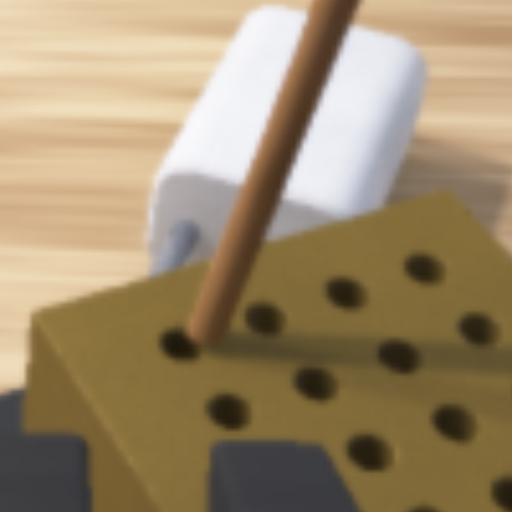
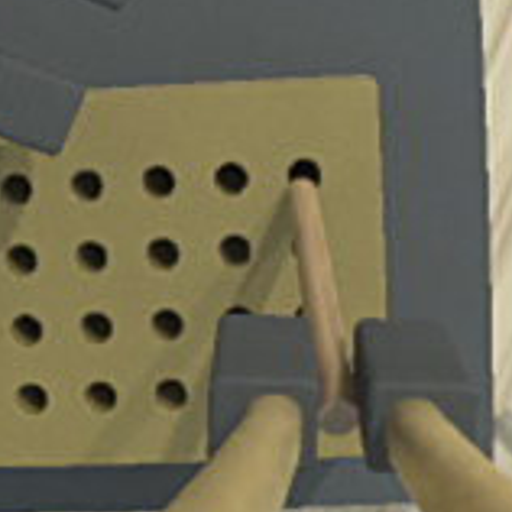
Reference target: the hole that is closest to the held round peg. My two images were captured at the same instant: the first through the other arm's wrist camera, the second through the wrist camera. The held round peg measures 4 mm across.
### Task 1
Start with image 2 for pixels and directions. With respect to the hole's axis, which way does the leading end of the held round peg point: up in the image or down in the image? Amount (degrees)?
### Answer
14° up

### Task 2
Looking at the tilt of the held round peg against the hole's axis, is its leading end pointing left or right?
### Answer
Left

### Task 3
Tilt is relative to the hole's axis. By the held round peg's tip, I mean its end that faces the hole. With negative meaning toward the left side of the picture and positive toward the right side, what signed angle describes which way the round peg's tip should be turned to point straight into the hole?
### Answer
+4°

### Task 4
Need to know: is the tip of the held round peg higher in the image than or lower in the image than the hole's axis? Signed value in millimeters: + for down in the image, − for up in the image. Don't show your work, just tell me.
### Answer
+2

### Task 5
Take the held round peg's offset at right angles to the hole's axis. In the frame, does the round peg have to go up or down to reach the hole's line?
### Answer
It has to go up in the frame.
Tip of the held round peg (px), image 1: [205, 334]
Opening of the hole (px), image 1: [183, 343]
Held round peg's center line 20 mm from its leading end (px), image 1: [269, 172]
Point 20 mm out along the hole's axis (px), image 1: [207, 197]
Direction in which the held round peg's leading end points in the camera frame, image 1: [-0.22, 0.77, 0.60]
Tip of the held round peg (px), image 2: [301, 193]
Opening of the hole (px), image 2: [303, 175]
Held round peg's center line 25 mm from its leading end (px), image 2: [313, 264]
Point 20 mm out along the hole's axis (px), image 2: [302, 191]
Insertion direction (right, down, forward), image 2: [0.10, -0.15, 0.98]
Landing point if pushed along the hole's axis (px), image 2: [301, 192]
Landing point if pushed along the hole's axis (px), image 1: [204, 340]
